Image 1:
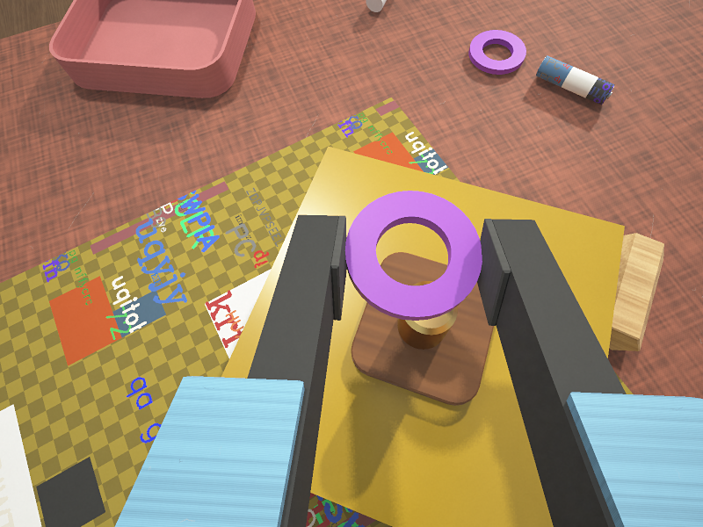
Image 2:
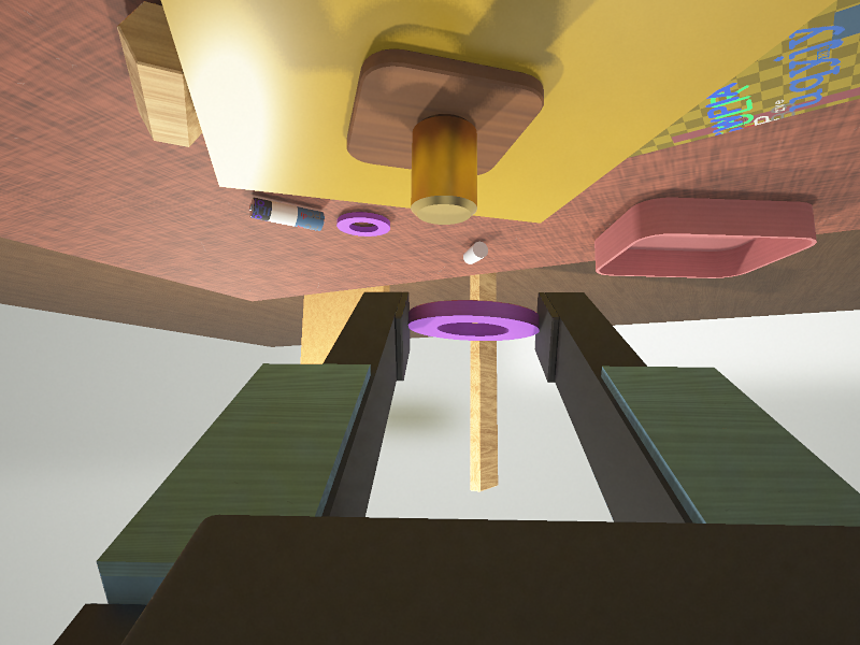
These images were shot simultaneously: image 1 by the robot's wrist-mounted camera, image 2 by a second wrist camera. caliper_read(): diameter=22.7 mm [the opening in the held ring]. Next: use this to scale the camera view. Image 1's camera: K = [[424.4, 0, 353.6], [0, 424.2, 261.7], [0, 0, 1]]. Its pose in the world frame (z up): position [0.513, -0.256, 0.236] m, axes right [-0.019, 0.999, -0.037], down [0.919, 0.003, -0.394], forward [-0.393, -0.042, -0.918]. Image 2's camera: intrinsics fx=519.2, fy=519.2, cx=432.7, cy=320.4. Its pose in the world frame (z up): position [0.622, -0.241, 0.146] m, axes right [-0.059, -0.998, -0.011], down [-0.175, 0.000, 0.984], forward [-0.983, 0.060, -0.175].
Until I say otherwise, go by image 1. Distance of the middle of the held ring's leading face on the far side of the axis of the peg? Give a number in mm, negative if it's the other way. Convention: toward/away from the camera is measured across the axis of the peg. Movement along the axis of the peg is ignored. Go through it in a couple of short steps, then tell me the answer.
Image 1: leading end at (411, 255), peg at (430, 305)
Image 2: leading end at (473, 315), peg at (443, 214)
Let g be the gap along the axis, d the offset away from image 1's camera, and s the offset to the right in image 1
s ≈ -10.8 mm
In image 1 it looks 11.9 mm out along the axis: 0.33 g + 0.94 d + 0.1 s = 11.9
In image 2 it looks 31.3 mm out along the axis: 0.93 g + 0.35 d - 0.1 s = 31.3
Solving: g = 31.5 mm, d = 2.8 mm
Answer: 2.8

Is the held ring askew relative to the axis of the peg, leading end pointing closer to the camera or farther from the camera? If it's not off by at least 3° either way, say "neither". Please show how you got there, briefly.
If it were straight, the held ring would be seen about 25° from end-on
It's seen about 24° from end-on
Its tail end leans 25 - 24 = 1° closer to the camera, so its leading end points farther from the camera
Answer: neither

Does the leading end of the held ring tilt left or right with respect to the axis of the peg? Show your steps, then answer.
Leading end at (411, 255)
10 mm back along its center line: (416, 242)
If it were straight, that would be at (414, 241)
The difference has a component of 1.6 px right
At about 3.49 px/mm, that's 1.6 / 3.49 = 0.5 mm
Its tail end leans asin(0.5 / 10) = 3° that way, so its leading end points left
Answer: left

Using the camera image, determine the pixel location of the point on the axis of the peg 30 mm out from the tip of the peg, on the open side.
(442, 276)

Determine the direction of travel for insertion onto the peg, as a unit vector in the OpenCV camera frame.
[0.04, 0.39, 0.92]

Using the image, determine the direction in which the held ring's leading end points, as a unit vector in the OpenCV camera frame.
[0.00, 0.37, 0.93]

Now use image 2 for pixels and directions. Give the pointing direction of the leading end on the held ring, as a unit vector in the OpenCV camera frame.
[0.05, -0.98, 0.20]

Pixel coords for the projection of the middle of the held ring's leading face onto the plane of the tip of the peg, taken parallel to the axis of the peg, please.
(473, 221)

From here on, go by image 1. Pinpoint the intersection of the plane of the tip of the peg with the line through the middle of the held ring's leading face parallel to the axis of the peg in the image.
(404, 289)

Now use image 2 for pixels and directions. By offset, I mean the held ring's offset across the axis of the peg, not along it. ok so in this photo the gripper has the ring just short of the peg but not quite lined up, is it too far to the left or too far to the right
too far to the right

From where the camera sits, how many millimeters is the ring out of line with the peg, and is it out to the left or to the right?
9.4 mm, to the right

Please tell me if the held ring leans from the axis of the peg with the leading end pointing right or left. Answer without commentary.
right

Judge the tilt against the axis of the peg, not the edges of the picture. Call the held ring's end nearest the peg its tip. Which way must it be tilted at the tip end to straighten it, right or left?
left
